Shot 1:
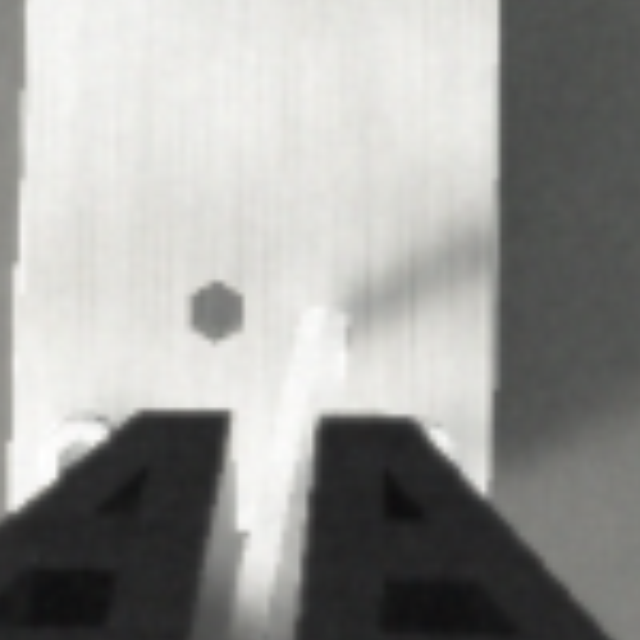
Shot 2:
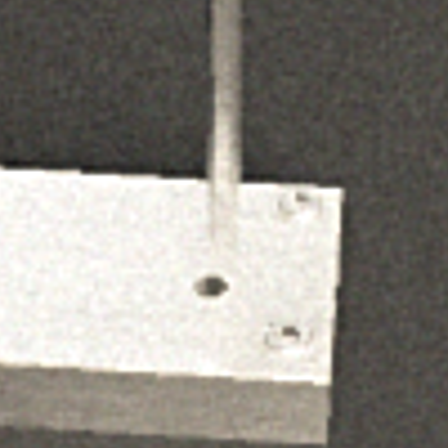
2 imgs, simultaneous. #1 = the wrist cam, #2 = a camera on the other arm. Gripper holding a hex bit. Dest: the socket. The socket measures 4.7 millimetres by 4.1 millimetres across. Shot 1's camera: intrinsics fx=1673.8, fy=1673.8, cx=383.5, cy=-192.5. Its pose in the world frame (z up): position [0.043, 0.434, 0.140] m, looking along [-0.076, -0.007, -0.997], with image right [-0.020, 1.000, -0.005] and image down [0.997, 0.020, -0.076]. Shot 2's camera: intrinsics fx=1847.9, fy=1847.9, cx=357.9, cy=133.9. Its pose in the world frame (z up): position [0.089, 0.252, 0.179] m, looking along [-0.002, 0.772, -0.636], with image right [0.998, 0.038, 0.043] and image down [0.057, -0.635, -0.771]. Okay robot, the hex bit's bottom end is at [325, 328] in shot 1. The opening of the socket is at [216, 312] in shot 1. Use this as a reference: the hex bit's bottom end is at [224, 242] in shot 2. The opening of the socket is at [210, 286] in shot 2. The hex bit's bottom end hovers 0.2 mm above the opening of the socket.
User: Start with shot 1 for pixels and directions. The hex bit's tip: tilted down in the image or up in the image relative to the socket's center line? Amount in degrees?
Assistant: 0°
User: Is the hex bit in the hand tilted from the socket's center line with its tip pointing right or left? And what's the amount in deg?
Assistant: 0°
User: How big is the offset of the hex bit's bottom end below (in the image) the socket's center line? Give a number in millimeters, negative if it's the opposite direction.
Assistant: 1.1
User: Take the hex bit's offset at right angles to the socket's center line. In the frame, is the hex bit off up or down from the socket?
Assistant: down
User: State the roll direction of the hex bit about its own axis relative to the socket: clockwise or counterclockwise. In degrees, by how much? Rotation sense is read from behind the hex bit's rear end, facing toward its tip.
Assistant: Unclear from this view: probably between 17° clockwise and 12° counterclockwise. A closer look or another angle would help.
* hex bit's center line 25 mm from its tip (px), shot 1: [307, 426]
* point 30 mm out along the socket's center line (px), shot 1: [160, 430]
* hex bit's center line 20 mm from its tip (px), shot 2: [223, 125]
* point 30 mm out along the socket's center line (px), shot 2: [208, 104]
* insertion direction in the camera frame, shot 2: [-0.04, 0.77, 0.64]
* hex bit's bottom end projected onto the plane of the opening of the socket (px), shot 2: [224, 243]
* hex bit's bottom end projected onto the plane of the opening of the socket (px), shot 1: [325, 327]
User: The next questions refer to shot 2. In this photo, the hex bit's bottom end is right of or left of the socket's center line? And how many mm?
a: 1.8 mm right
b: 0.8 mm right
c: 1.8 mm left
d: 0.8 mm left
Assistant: a
